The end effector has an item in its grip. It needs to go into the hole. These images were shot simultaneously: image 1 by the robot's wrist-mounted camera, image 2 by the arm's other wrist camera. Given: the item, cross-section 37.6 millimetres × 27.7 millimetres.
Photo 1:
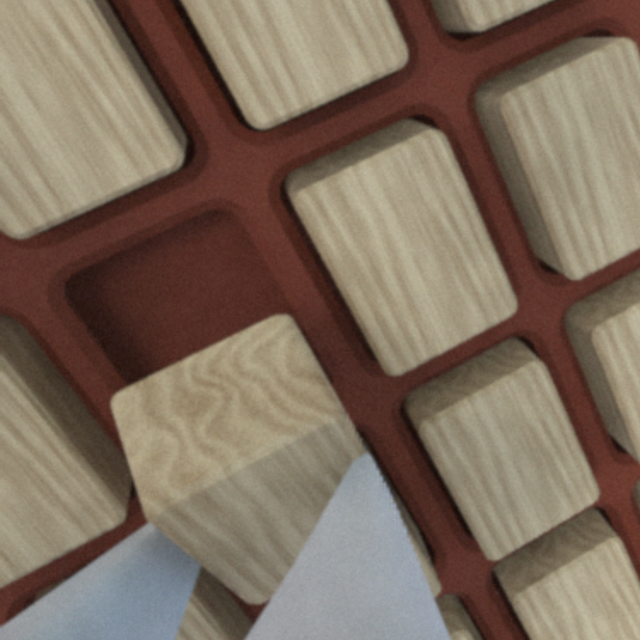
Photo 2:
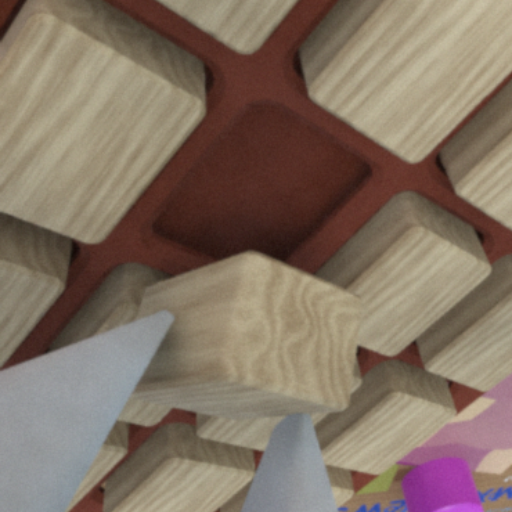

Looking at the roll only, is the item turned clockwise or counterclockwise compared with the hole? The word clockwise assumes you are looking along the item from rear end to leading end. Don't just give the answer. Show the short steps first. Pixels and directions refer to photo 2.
Across its leading end, its midline runs from (195, 269) to (304, 309)
Matched to the hole, that would run from (194, 269) to (305, 309)
So it's rolled about 2° clockwise
=> clockwise

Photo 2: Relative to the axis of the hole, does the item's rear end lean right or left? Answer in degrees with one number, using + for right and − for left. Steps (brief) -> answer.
Leading end at (253, 291)
20 mm back along its center line: (232, 391)
If it were straight, that would be at (261, 372)
The difference has a component of 32.5 px left
At about 5.76 px/mm, that's 32.5 / 5.76 = 5.6 mm
Its rear end leans asin(5.6 / 20) = 16° that way, so its leading end points right
=> -16

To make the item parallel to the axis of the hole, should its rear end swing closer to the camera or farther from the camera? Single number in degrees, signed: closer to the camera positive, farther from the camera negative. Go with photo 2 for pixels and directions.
24

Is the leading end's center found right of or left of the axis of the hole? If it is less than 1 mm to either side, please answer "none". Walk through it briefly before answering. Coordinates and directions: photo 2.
Leading end at (253, 291), hole at (264, 207)
Gap along the axis ≈ 16.2 mm
Pushed straight in, it lands at (248, 236)
Its miss has a component of 19.0 px left
Scale that way ≈ 4.87 px/mm
Offset = 19.0 / 4.87 = 3.9 mm
=> left

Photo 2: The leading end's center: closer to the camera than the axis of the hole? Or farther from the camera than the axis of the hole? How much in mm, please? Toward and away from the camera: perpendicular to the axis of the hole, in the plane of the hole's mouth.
farther, 7.7 mm

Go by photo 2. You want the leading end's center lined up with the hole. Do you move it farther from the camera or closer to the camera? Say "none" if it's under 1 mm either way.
closer
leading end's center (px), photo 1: (246, 414)
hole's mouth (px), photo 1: (208, 344)
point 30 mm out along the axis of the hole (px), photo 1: (207, 414)
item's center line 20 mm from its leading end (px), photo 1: (288, 510)
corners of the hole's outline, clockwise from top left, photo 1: (50, 286), (229, 202), (341, 393), (188, 475)
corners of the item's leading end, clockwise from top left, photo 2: (148, 285), (252, 249), (362, 296), (254, 321)
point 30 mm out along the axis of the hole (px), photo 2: (277, 315)
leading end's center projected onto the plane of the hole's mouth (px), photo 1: (243, 377)
